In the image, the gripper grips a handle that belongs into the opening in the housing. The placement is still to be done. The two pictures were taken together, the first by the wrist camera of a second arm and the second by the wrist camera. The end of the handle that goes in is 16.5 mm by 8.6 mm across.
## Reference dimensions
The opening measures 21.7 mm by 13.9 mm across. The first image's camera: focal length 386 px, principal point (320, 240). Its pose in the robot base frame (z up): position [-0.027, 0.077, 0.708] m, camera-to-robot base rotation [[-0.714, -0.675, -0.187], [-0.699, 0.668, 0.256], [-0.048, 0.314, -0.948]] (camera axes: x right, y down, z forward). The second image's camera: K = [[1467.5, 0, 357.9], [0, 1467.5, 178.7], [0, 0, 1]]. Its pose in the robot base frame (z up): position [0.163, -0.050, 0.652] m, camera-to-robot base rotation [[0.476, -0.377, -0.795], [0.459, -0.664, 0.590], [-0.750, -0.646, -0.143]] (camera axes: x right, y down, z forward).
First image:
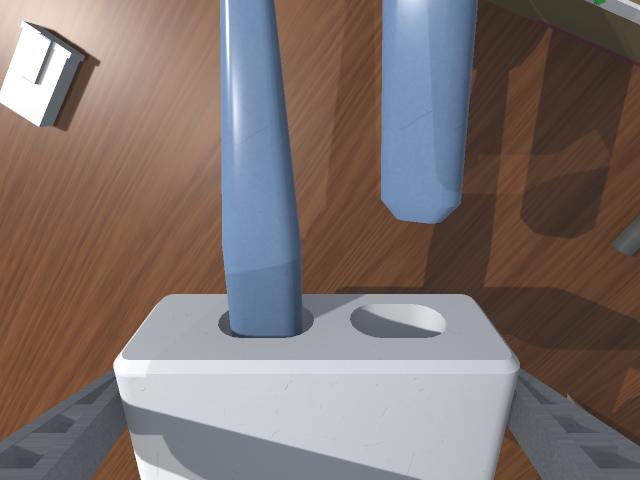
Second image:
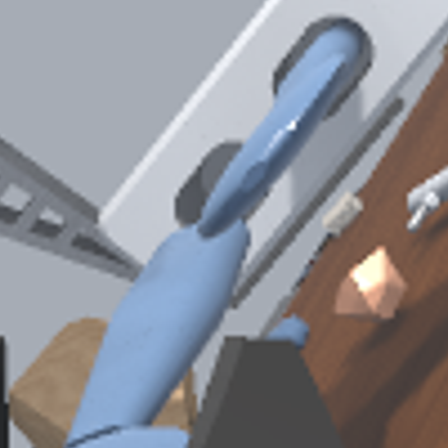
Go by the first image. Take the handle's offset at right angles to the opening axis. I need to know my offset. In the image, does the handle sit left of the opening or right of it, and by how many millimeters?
Right of it, 2 mm
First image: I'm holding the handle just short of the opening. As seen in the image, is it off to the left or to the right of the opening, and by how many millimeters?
To the right, 2 mm
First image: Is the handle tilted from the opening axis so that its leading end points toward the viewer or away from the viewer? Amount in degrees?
0°
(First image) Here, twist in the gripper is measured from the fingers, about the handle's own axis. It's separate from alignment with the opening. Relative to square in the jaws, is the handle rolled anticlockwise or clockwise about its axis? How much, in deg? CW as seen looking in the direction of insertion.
Anticlockwise, 22°
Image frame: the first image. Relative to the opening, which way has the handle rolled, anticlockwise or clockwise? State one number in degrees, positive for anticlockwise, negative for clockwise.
-29
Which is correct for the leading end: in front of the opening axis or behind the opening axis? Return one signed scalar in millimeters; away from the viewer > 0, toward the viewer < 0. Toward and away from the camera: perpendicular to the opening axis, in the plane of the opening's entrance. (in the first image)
+3
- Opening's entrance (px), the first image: (397, 319)
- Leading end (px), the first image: (418, 218)
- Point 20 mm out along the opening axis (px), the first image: (404, 238)
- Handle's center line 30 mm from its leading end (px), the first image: (425, 63)
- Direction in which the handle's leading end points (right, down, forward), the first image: [0.05, 0.93, 0.35]
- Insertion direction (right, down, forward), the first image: [0.00, 0.93, 0.37]
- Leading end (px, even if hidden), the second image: (206, 242)
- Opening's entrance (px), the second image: (223, 193)
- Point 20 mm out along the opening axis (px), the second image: (208, 214)
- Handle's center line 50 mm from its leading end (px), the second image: (170, 312)
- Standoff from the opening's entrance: 23 mm
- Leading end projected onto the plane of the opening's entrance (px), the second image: (224, 215)
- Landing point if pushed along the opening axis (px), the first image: (409, 313)
